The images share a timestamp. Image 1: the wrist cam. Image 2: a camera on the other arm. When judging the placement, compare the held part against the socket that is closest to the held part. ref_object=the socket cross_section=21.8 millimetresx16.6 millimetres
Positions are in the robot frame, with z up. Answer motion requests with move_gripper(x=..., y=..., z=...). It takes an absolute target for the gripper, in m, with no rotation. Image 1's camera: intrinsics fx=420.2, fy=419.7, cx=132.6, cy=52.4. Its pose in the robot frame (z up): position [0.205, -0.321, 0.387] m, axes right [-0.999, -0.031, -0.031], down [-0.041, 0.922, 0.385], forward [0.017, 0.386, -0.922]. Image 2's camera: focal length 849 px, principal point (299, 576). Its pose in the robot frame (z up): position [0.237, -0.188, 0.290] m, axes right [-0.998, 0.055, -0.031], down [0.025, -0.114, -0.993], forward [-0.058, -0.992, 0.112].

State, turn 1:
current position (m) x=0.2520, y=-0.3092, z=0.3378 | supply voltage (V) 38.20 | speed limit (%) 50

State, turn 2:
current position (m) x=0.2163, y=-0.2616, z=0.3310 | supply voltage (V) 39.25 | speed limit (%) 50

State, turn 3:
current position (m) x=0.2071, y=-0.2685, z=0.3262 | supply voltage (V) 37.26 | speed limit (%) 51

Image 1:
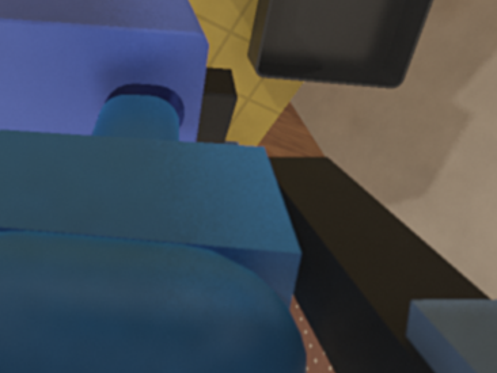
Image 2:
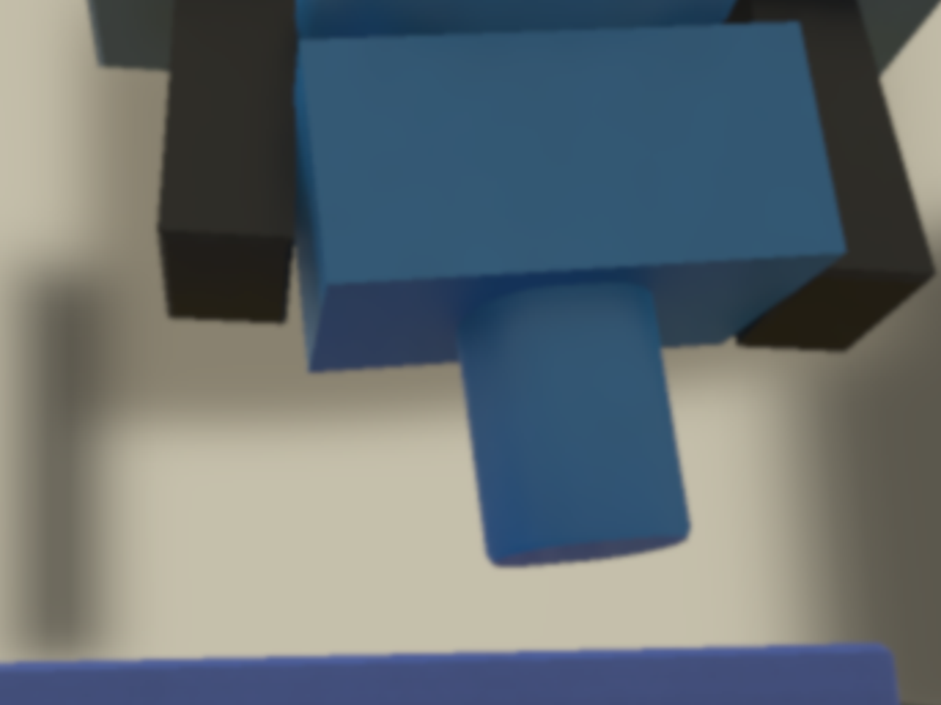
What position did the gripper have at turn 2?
x=0.2163, y=-0.2616, z=0.3310
